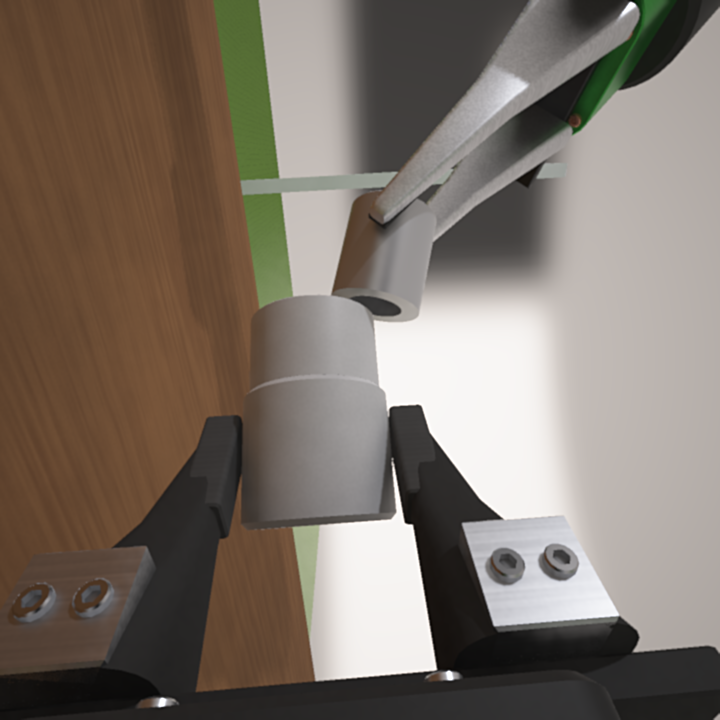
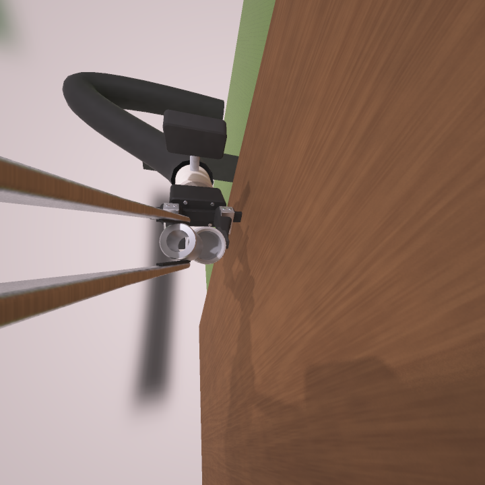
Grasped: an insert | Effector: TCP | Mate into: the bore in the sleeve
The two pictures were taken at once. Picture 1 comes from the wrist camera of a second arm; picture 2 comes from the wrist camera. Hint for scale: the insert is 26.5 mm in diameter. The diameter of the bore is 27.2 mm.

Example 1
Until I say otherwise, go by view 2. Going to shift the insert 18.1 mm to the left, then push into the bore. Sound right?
No. That move goes the wrong way. Swing the insert's rear end 15° to the right and 8° toward the bottom of the picture, pivoting on its leading end. Shift the insert 18.1 mm to the right. Then slide it straight in.
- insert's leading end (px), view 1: (374, 306)
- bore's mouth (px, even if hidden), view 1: (313, 323)
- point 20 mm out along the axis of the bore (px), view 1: (311, 263)
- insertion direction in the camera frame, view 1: [0.07, 0.94, -0.34]
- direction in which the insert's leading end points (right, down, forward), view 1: [-0.20, 0.96, -0.21]
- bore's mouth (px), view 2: (207, 245)
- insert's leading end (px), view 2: (187, 246)
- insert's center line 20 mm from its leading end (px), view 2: (181, 242)
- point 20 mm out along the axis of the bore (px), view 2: (211, 245)
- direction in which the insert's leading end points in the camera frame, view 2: [-0.05, 0.14, 0.99]
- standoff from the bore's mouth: 4.6 mm
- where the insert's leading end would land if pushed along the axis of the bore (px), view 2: (187, 245)
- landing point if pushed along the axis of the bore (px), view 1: (375, 320)
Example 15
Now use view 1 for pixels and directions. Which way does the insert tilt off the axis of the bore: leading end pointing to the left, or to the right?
left
